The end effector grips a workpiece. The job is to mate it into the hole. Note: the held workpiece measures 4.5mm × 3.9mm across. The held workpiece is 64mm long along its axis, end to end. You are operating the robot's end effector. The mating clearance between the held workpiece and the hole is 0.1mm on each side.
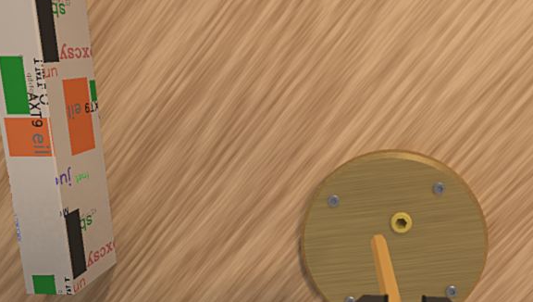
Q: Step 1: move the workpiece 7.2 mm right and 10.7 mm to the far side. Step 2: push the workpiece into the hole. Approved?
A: No. Swing the workpiece's tail end 10 degrees left and 4 degrees to the near side, pivoting on its leading end. Twist it 8 degrees counterclockwise, as seen from its tail end. Then make that move, and push it straight in.

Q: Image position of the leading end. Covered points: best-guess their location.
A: (378, 240)

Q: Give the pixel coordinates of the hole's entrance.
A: (401, 223)

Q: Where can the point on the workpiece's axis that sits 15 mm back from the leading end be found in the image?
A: (383, 267)

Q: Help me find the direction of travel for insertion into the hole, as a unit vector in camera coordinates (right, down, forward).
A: [0.04, -0.19, 0.98]

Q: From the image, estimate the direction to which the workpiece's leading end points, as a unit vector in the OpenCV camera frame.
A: [-0.12, -0.27, 0.96]

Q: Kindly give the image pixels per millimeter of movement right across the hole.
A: 2.6

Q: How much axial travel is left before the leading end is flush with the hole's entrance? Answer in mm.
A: 43.2 mm

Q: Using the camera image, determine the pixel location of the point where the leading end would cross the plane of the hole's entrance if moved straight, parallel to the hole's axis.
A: (384, 195)
